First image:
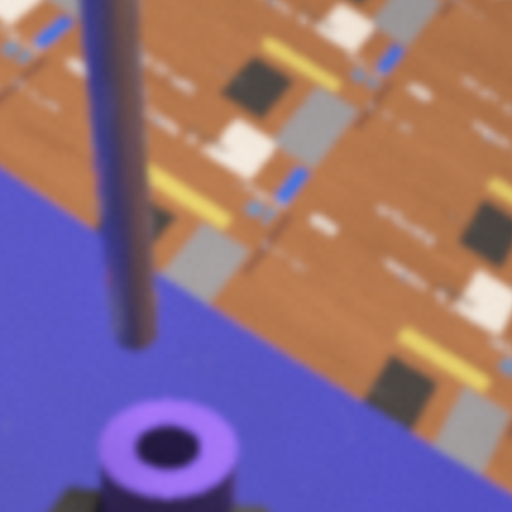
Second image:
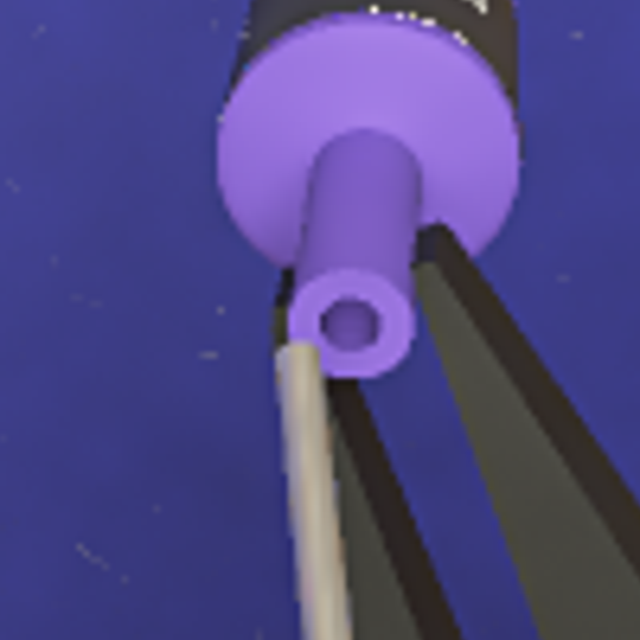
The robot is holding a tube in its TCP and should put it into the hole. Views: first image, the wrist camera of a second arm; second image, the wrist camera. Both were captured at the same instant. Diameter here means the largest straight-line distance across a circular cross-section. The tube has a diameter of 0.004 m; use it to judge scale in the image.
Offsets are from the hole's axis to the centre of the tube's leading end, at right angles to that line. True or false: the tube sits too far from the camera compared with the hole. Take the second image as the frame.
False
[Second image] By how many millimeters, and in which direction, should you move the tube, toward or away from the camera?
2 mm away from the camera
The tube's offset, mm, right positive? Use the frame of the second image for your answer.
-4 mm
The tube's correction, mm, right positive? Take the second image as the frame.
4 mm
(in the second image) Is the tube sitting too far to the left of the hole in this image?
Yes
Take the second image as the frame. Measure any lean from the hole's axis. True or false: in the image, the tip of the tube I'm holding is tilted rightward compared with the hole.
False
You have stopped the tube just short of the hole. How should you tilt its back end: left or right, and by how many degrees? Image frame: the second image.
Left, 10°
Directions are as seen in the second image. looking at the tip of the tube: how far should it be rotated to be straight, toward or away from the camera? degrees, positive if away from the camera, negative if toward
+16°
